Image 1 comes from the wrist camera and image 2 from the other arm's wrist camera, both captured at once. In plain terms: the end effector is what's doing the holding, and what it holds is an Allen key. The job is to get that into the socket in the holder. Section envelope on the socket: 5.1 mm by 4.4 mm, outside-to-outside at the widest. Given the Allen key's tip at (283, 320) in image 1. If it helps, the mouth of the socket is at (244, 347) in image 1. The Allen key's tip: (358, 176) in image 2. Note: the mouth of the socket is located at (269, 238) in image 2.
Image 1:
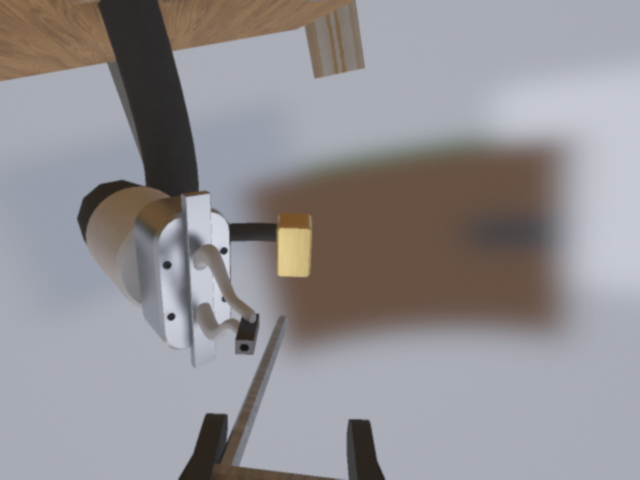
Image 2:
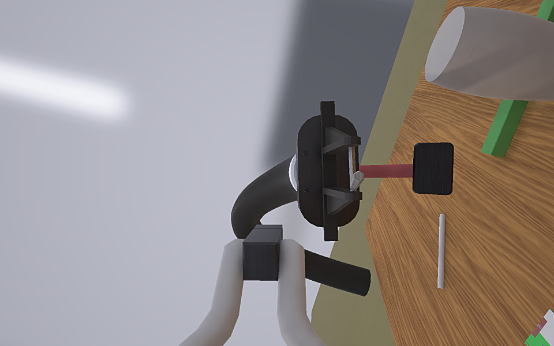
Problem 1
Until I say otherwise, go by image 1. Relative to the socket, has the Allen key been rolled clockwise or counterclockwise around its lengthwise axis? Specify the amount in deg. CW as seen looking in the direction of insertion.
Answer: clockwise, 0.6 degrees
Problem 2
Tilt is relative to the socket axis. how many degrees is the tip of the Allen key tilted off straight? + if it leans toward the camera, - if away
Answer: -8.4°
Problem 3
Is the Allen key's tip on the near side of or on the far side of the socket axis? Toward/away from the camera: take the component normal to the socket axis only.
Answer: near side
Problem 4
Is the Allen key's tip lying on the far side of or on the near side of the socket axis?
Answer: near side
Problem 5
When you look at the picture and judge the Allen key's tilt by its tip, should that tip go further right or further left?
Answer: The tip should go further left.
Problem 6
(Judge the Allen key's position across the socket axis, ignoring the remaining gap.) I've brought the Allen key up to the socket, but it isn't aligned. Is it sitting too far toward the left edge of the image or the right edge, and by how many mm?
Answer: The right edge, 14.2 mm
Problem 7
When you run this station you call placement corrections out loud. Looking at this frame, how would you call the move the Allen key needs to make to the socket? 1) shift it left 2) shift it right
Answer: 1
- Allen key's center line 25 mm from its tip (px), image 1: (271, 351)
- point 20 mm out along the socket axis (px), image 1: (237, 376)
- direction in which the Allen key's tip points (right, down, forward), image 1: [0.07, -0.21, 0.98]
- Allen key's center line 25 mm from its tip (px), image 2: (356, 181)
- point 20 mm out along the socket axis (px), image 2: (274, 227)
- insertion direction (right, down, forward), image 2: [-0.08, -0.02, -1.00]
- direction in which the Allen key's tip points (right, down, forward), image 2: [-0.24, -0.12, -0.96]
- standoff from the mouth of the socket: 25.3 mm
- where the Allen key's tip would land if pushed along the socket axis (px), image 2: (377, 176)
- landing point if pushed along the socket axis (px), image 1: (286, 288)
